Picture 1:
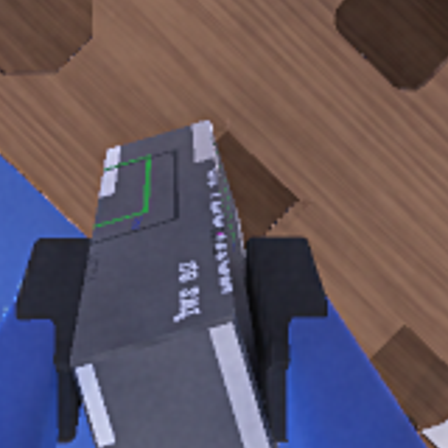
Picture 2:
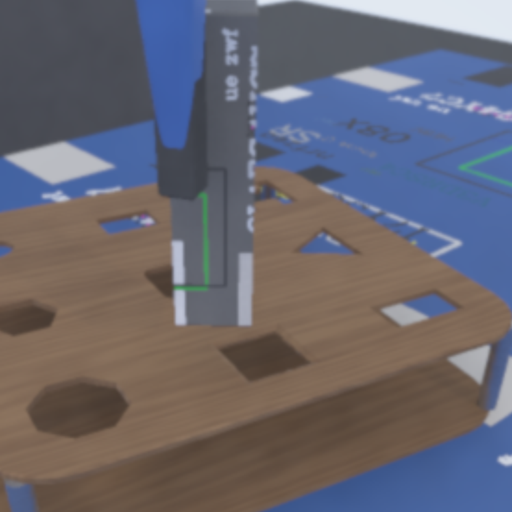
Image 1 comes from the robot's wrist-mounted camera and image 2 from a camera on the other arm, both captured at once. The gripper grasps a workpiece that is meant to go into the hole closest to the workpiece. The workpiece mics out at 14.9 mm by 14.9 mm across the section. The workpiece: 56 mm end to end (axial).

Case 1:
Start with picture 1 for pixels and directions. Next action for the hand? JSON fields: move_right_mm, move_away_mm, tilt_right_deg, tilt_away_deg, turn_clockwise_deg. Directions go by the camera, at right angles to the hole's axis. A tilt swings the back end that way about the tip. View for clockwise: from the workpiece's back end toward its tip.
{"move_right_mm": 7.9, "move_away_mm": 9.0, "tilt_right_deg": 0, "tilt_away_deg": 0, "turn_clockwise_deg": -29}

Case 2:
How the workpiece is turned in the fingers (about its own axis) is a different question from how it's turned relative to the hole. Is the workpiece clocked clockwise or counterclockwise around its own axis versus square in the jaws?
Counterclockwise
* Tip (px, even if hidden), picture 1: (173, 183)
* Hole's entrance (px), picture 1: (228, 202)
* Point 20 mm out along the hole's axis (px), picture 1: (237, 259)
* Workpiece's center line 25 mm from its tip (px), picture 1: (174, 262)
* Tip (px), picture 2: (215, 308)
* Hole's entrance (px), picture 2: (263, 352)
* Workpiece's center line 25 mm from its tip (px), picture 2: (213, 190)
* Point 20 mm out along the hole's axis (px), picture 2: (266, 270)
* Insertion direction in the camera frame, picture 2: [0.00, 0.79, 0.61]
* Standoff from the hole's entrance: 14.3 mm
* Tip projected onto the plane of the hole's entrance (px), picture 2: (215, 366)
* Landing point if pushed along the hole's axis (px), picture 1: (173, 150)

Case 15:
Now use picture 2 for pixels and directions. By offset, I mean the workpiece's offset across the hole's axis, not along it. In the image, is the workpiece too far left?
Yes

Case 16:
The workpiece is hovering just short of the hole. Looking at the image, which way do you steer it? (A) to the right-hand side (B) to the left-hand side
A

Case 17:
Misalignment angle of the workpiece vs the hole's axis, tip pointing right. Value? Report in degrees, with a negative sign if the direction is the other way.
0
